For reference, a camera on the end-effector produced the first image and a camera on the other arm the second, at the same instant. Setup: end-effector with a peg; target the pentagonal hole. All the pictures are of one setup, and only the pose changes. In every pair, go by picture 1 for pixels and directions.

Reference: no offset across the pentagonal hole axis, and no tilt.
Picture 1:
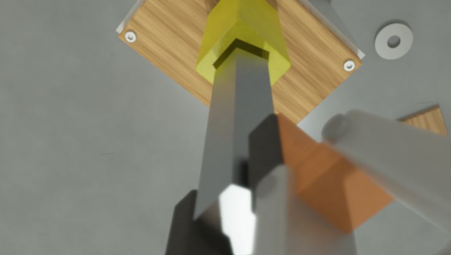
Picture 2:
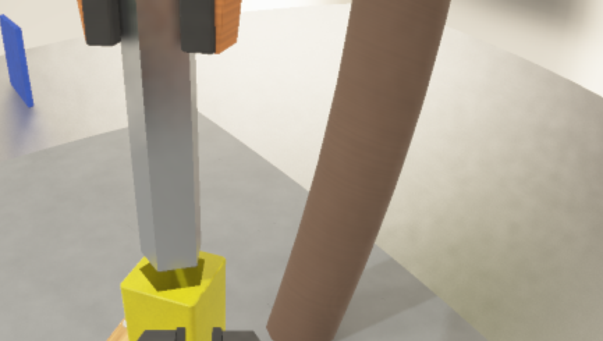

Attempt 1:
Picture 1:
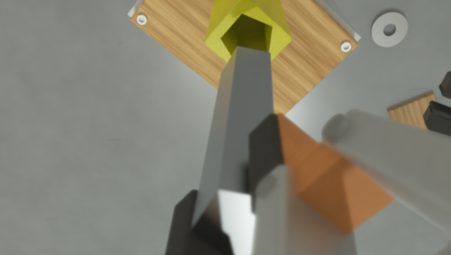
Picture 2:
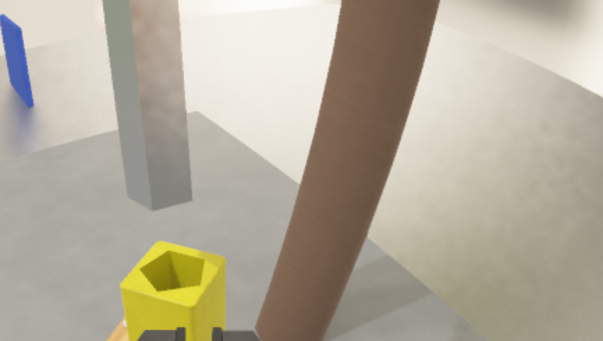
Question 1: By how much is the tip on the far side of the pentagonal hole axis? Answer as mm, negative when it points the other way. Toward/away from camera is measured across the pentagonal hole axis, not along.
2
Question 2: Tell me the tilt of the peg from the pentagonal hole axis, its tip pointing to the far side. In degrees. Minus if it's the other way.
-1.1
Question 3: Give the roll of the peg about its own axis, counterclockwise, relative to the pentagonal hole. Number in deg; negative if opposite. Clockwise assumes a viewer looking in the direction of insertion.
11.7
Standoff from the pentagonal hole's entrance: 29 mm

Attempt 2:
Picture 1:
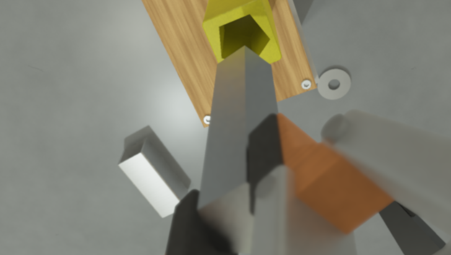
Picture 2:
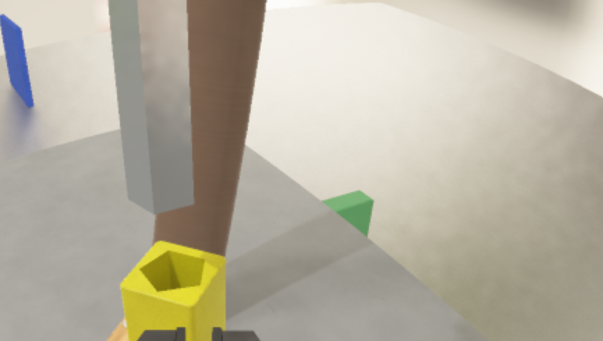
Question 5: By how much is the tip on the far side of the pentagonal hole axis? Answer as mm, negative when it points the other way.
3
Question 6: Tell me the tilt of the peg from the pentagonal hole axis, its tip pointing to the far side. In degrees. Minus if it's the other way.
-0.1
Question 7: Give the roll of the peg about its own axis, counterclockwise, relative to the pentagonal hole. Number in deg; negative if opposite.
13.0
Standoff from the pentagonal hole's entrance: 29 mm
